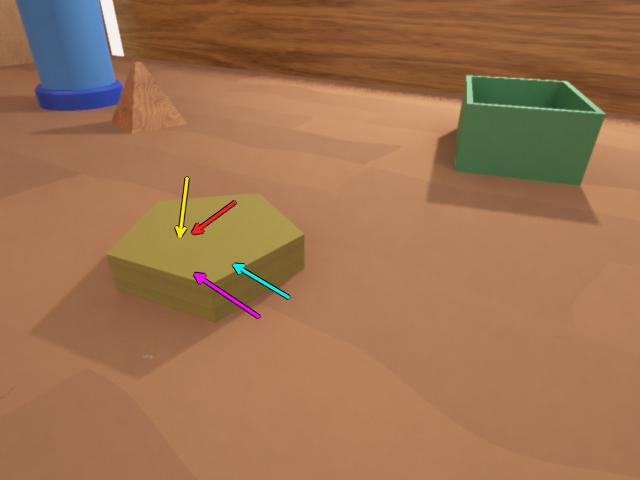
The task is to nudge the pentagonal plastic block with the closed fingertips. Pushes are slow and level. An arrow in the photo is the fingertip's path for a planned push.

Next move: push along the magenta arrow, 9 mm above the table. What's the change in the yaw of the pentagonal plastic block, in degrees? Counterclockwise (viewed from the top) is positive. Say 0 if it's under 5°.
-28
